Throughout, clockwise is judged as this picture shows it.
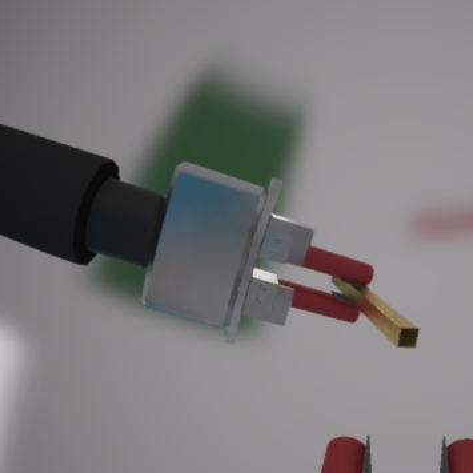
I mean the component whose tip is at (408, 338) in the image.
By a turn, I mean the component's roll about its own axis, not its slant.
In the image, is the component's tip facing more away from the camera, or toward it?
Toward
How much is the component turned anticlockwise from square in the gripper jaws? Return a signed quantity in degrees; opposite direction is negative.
10.3
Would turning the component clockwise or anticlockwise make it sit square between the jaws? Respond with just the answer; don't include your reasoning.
Clockwise
